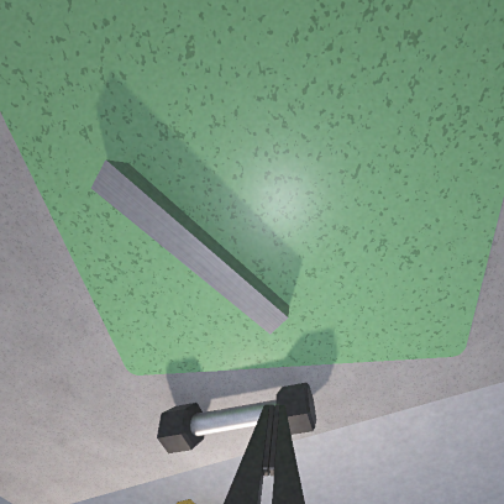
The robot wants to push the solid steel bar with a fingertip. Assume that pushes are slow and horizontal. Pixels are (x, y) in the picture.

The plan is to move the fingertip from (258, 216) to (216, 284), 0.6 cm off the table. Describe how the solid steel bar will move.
It slides, and turns clockwise by about 25° (seen from above).
